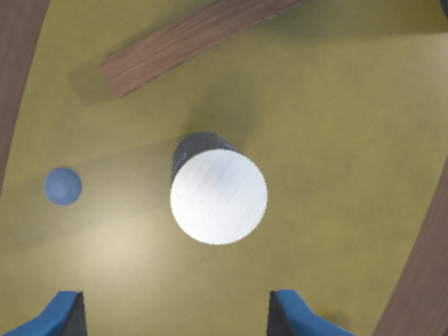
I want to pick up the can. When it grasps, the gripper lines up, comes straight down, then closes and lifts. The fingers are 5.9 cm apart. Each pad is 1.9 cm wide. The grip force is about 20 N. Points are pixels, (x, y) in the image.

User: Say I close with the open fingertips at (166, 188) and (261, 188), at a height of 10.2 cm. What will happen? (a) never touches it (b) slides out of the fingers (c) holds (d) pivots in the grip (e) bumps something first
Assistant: c
